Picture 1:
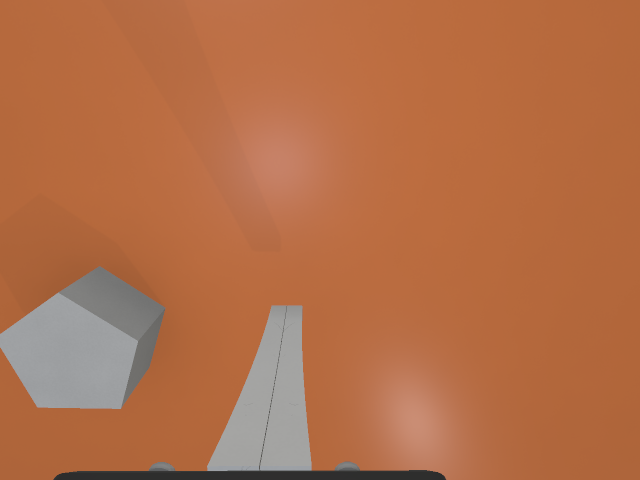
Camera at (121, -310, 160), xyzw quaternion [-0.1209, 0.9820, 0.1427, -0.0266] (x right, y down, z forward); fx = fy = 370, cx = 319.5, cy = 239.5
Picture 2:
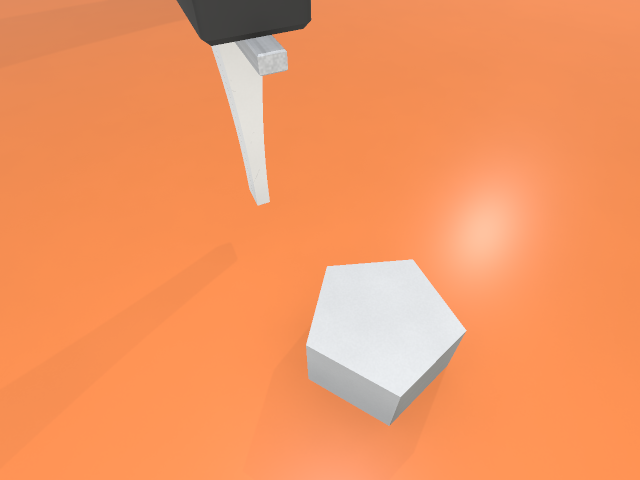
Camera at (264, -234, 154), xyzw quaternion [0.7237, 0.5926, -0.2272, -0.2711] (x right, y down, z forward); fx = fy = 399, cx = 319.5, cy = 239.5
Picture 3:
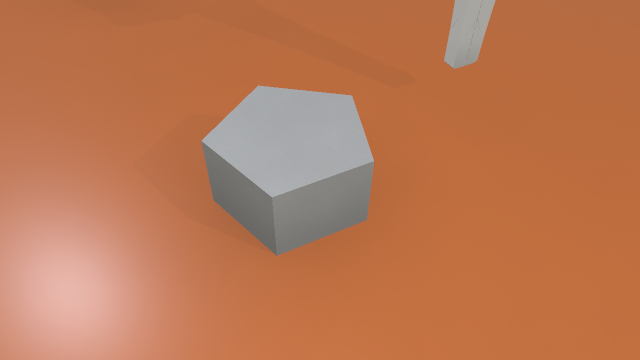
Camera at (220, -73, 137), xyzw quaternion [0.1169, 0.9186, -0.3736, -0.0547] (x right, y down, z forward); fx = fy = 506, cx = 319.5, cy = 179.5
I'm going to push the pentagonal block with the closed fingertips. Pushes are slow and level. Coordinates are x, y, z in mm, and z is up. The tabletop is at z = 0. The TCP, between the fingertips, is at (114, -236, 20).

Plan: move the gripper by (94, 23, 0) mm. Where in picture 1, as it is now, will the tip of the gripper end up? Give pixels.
(54, 311)

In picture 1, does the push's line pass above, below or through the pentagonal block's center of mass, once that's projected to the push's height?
Above it

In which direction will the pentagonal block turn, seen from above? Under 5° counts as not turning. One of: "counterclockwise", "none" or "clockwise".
counterclockwise
